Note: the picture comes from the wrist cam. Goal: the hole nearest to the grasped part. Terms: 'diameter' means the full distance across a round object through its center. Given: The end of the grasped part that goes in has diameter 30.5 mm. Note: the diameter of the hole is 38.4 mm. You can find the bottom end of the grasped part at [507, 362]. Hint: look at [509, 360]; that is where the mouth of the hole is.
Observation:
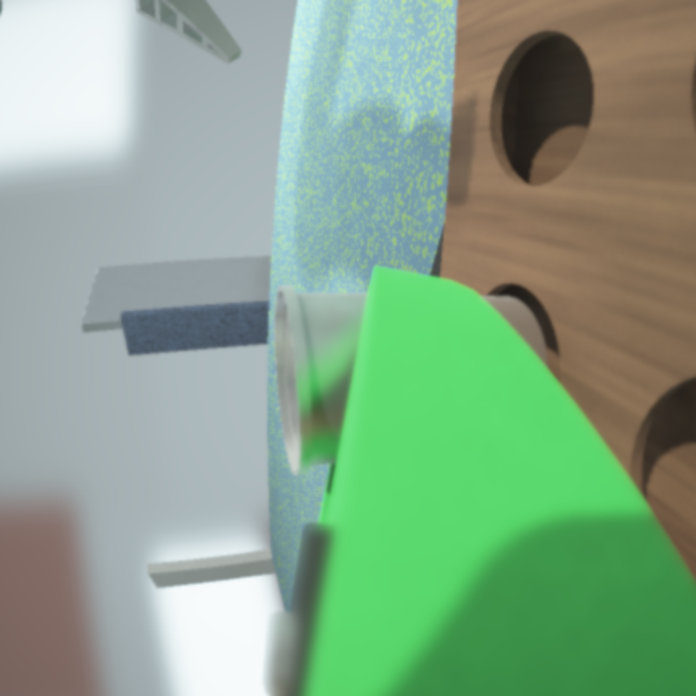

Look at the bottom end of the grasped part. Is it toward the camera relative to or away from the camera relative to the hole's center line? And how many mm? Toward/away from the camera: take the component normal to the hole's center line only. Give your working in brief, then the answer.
Tip at [507, 362], hole at [509, 360]
Gap along the axis ≈ 5.0 mm
Pushed straight in, it lands at [524, 361]
Its miss has a component of 14.9 px toward the camera
Scale that way ≈ 2.41 px/mm
Offset = 14.9 / 2.41 = 6.2 mm
=> 6.2 mm toward
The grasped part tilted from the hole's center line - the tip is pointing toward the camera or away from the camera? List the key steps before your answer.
If it were straight, the grasped part would be seen about 55° from end-on
It's seen about 57° from end-on
Its back end leans 57 - 55 = 2° away from the camera, so its tip points toward the camera
=> Toward
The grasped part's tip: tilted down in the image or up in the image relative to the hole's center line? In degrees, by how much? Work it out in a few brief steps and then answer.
Tip at [507, 362]
50 mm back along its center line: [289, 380]
If it were straight, that would be at [291, 383]
The difference has a component of 2.8 px up in the image
At about 5.13 px/mm, that's 2.8 / 5.13 = 0.5 mm
Its back end leans asin(0.5 / 50) = 1° that way, so its tip points down in the image
=> 1 deg down
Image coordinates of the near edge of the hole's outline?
[559, 355]
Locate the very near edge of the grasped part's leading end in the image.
[547, 359]
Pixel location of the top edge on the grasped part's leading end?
[501, 298]
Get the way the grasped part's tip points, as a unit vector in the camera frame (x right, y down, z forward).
[0.95, -0.08, 0.32]
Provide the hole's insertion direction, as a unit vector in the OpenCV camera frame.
[0.93, -0.08, 0.35]
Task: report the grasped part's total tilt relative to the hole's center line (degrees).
2
